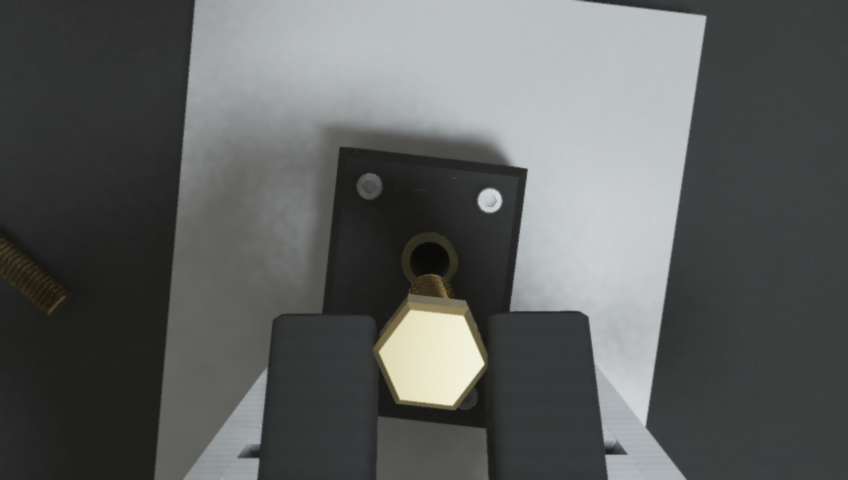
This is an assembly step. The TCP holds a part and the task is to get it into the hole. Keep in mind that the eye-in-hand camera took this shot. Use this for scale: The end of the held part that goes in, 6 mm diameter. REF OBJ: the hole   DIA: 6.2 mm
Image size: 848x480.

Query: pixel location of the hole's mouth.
[429, 262]

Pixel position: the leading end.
[430, 296]

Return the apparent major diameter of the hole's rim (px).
41 px

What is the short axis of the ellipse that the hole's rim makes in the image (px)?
40 px

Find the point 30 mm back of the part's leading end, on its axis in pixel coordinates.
[431, 353]

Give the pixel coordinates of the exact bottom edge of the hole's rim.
[429, 282]

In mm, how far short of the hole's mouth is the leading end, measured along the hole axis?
Hard to tell from nearly end-on: probably 17 to 31 mm. A look from the side would help.

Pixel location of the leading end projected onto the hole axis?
[429, 284]

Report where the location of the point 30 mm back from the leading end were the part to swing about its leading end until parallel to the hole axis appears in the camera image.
[431, 353]

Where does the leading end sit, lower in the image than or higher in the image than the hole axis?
Lower

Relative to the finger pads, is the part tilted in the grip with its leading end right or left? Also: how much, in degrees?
0°
